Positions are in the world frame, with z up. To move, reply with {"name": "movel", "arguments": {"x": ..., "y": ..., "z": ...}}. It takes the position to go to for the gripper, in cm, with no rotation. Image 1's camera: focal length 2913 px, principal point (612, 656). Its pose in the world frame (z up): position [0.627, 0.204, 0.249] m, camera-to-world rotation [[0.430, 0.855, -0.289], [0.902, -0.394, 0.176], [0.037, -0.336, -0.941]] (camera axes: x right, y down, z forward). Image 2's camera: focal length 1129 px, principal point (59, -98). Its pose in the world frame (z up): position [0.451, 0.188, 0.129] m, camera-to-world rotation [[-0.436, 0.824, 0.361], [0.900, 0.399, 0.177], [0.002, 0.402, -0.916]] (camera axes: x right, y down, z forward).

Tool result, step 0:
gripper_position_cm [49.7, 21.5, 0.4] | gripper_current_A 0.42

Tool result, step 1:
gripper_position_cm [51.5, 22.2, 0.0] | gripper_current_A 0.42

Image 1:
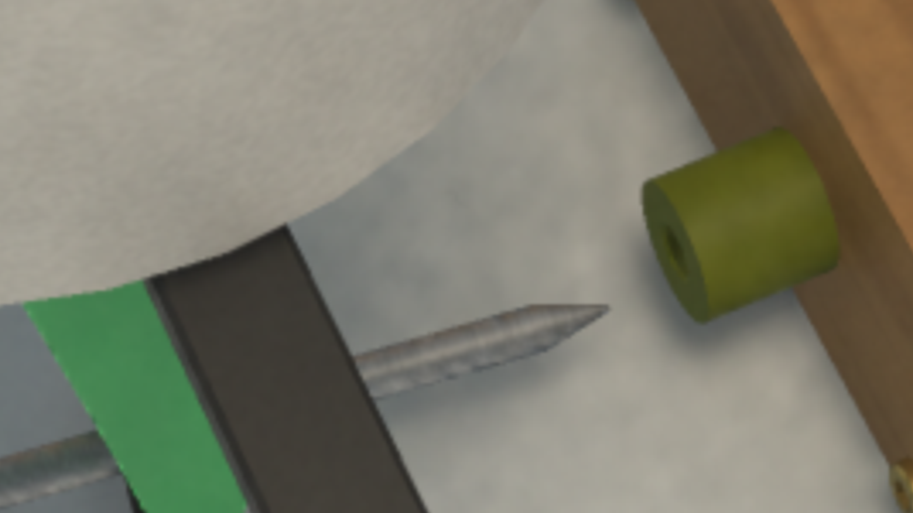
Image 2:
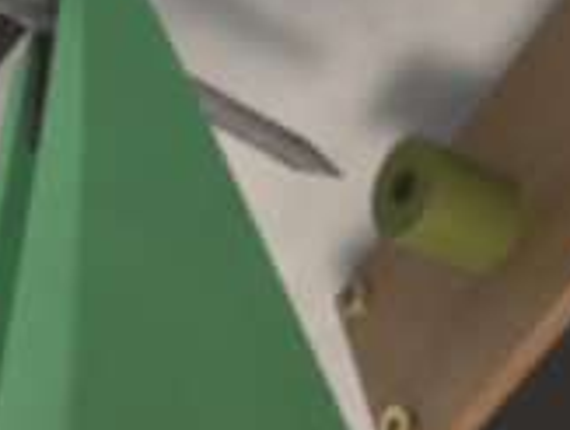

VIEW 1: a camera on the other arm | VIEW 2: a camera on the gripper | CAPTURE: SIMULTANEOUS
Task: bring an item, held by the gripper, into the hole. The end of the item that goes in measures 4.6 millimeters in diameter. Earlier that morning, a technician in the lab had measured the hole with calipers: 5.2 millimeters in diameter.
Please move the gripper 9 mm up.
{"name": "movel", "arguments": {"x": 51.5, "y": 22.2, "z": 0.9}}
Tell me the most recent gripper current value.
0.42 A
